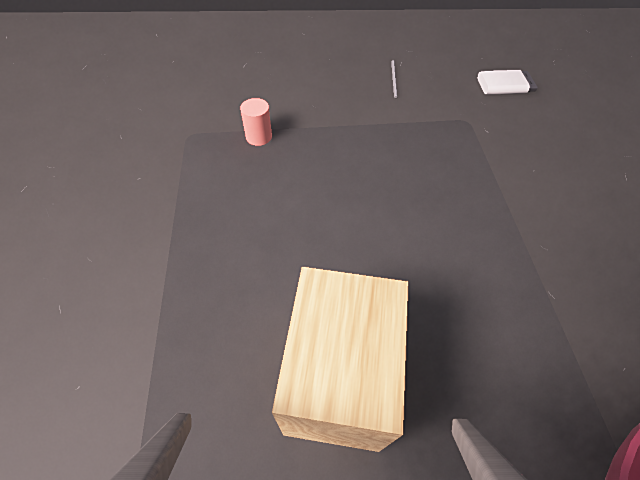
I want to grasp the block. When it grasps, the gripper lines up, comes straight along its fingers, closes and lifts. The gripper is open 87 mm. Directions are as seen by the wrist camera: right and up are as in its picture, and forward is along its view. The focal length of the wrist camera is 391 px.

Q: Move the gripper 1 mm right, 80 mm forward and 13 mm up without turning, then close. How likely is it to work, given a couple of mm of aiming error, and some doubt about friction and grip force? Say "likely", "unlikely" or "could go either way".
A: likely

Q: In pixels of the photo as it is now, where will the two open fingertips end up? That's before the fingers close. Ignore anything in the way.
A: (242, 328) and (403, 331)

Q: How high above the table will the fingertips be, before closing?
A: 33 mm

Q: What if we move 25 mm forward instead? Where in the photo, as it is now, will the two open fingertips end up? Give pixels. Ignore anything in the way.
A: (211, 392) and (431, 396)

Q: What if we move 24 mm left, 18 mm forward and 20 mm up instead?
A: (142, 346) and (372, 350)

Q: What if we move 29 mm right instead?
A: (278, 420) and (538, 425)

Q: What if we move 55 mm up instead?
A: (191, 256) and (452, 261)

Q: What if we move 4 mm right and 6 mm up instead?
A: (202, 403) and (463, 408)
